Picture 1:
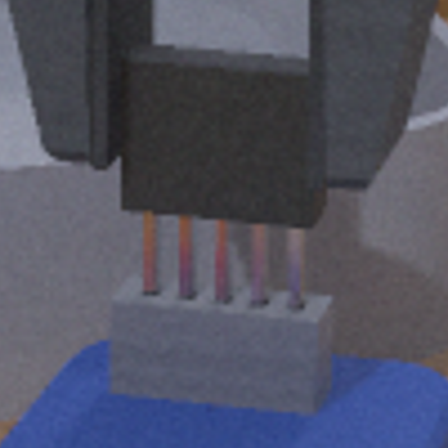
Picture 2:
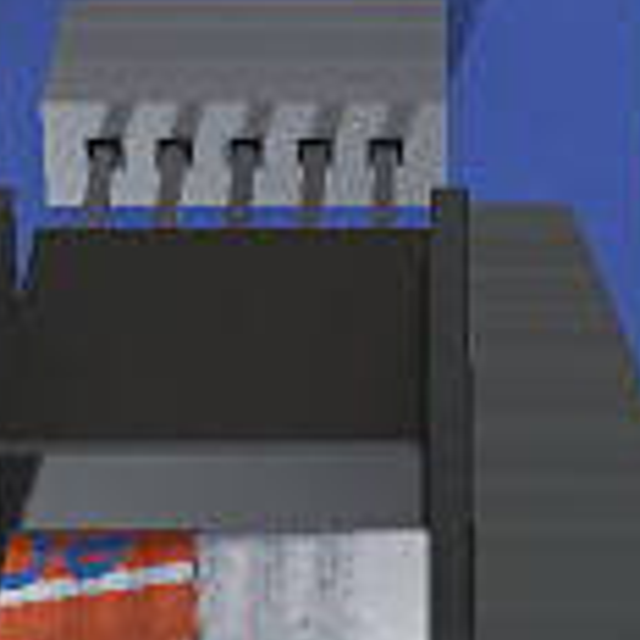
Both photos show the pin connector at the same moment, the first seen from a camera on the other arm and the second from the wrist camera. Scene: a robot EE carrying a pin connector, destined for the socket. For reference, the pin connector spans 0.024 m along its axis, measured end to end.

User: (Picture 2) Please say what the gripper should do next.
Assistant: It's lined up and straight, so slide it straight in.

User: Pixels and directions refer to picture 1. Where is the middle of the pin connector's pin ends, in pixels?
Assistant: (222, 297)

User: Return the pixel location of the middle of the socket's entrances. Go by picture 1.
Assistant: (222, 298)

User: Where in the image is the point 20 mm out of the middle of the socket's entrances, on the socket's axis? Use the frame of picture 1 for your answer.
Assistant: (224, 99)

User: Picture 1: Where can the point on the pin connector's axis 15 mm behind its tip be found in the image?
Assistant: (224, 147)

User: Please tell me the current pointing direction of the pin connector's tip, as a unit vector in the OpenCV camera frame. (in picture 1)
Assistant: [-0.05, 0.96, 0.26]

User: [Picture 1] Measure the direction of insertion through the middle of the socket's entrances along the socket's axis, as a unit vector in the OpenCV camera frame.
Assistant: [-0.05, 0.96, 0.27]

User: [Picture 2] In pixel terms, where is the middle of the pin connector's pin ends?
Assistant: (245, 156)

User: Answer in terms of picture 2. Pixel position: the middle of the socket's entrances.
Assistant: (245, 155)

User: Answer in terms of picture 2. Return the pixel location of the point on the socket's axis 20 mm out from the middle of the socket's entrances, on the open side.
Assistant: (216, 429)

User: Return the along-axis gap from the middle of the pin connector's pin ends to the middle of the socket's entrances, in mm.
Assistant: 0.2 mm

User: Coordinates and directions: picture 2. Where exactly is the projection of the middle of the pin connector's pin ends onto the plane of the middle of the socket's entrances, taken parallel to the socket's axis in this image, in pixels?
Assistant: (245, 155)

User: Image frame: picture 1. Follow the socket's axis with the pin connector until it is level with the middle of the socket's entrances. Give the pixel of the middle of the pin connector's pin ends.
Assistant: (222, 298)

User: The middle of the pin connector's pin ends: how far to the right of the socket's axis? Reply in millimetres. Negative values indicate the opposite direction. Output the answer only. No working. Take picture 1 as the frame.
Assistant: 0.0
